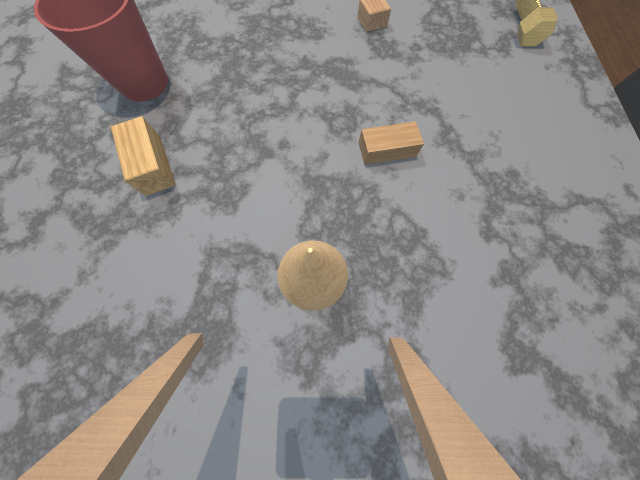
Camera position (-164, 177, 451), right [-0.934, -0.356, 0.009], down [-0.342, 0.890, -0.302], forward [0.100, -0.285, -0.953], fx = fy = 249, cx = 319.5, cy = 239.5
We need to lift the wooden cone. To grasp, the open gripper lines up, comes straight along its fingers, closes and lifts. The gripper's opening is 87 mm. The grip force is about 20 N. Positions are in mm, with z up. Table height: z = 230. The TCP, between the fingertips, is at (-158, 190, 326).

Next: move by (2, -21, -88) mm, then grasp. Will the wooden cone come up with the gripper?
No

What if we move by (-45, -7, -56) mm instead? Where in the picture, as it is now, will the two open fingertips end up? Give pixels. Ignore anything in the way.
(303, 347) and (432, 350)

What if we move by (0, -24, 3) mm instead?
(224, 290) and (403, 293)

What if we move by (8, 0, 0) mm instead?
(187, 331) and (372, 335)

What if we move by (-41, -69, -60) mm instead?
(329, 261) and (444, 263)
